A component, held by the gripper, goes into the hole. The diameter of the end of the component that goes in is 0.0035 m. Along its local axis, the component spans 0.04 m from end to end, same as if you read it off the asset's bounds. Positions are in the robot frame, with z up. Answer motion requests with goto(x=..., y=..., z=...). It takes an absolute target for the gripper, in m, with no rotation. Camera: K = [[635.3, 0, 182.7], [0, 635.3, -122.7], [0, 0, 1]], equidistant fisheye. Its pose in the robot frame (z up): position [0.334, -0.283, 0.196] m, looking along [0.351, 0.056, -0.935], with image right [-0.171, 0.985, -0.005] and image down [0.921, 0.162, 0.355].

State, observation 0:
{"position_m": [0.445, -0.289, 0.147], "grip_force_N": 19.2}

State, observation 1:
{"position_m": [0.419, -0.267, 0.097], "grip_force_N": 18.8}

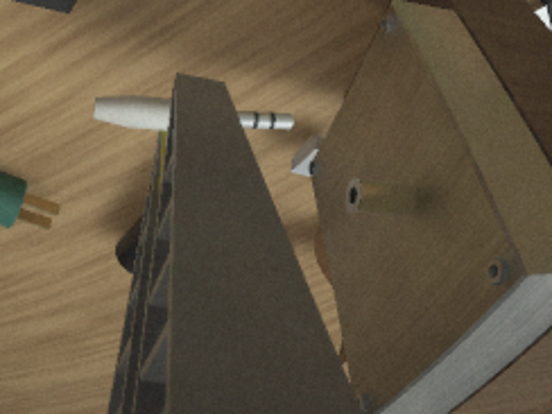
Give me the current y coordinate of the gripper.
-0.267 m
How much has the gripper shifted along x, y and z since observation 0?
[-0.026, 0.022, -0.050]
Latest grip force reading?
18.8 N
